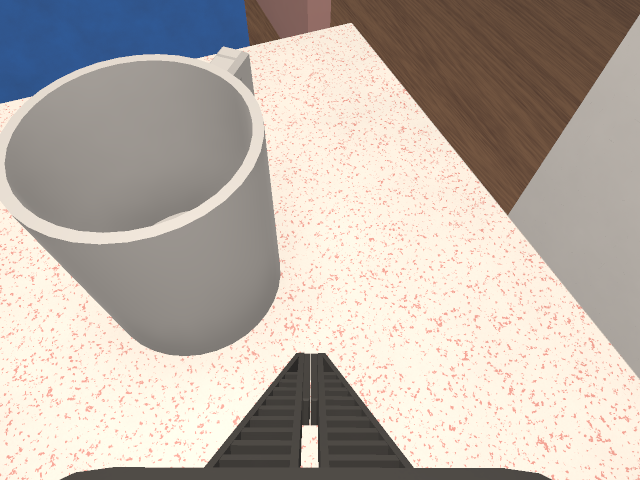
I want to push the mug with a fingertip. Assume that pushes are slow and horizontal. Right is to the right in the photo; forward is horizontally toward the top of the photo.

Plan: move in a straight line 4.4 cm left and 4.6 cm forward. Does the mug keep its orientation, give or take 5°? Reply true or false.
true

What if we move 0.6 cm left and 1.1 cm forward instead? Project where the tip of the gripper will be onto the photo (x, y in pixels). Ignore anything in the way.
[296, 335]
